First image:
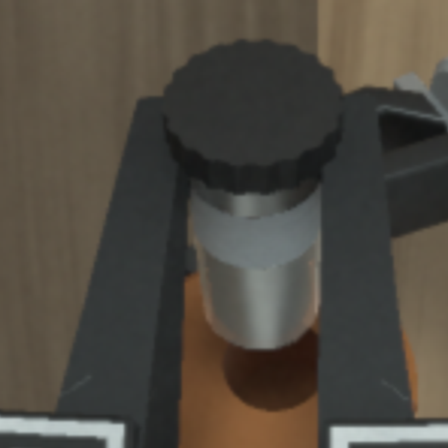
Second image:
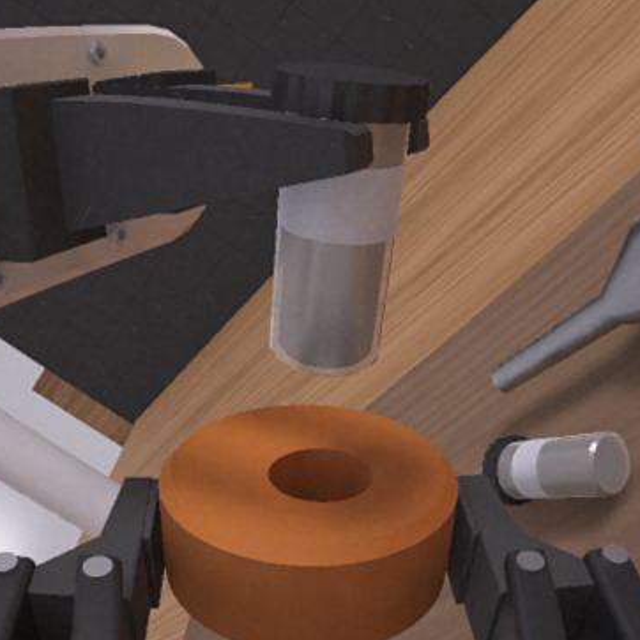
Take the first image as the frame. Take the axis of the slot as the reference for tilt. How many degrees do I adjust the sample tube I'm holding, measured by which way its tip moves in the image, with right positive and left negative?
5.9°
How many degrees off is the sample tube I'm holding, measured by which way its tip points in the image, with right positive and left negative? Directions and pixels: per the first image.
-5.9°
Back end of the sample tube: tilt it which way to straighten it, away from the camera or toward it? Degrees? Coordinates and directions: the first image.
Toward the camera, 5.4°
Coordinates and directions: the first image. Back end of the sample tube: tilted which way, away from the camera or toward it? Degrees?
Away from the camera, 5.4°
